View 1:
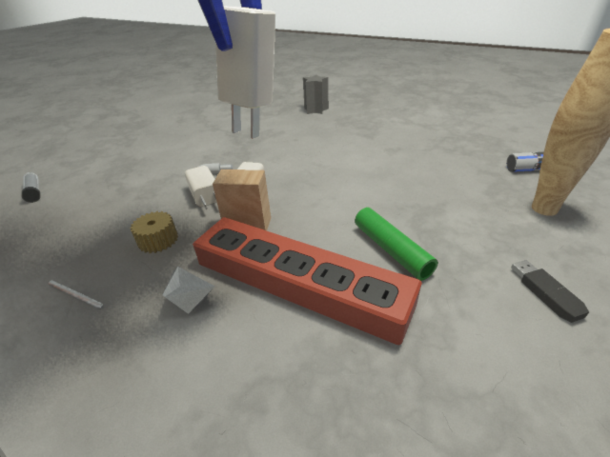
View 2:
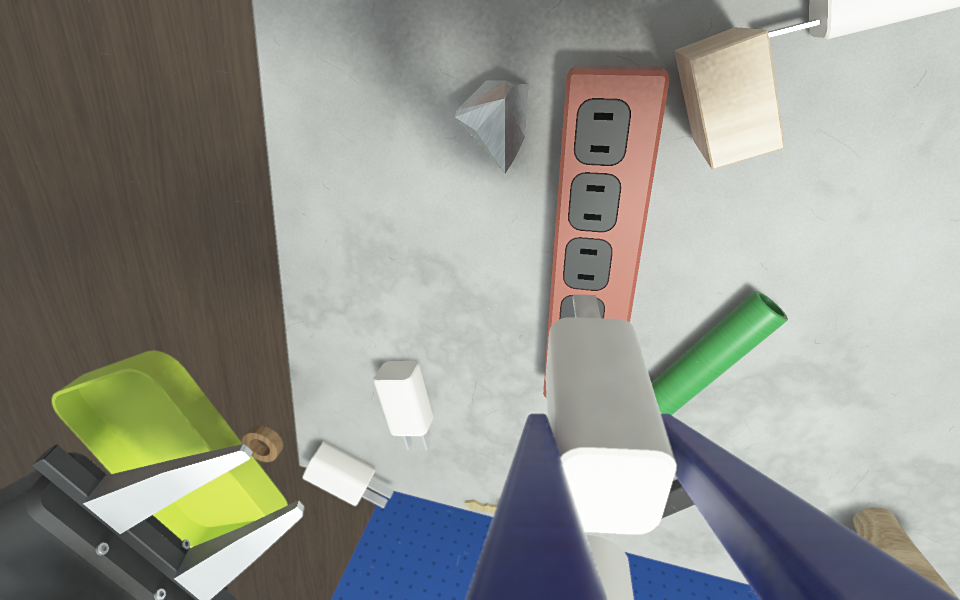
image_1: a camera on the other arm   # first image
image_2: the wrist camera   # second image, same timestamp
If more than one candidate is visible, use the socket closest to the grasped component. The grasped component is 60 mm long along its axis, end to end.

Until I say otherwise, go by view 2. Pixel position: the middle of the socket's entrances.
(593, 203)
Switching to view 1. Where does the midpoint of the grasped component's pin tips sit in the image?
(245, 134)
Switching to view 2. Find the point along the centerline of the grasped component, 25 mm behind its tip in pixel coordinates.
(591, 372)
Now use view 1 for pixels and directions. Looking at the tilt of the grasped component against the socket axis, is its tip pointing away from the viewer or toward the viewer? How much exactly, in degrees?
4° toward
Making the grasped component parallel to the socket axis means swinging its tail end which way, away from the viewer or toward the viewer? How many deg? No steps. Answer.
4° toward
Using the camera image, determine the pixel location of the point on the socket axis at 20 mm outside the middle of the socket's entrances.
(255, 228)
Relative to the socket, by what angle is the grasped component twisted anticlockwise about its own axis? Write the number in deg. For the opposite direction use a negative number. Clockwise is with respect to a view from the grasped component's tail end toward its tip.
0
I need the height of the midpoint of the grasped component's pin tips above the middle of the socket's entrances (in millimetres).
89
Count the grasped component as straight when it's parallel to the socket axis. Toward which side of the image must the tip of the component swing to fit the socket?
Right
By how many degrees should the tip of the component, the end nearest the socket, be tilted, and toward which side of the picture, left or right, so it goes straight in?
9° to the right
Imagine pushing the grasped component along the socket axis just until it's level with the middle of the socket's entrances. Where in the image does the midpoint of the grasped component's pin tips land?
(264, 252)
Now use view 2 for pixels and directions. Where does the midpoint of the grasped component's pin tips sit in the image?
(581, 314)
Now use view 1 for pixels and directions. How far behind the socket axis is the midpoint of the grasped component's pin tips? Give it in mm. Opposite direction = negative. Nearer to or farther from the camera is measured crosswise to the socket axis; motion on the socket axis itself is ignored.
-3
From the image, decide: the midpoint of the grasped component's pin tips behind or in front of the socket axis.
in front
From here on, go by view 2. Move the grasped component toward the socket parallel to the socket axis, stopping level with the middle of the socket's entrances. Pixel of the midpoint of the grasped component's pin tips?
(592, 213)
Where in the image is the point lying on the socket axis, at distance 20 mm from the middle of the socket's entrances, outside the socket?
(592, 218)
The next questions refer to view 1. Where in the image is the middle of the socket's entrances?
(259, 250)
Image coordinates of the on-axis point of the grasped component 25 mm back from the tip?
(245, 87)
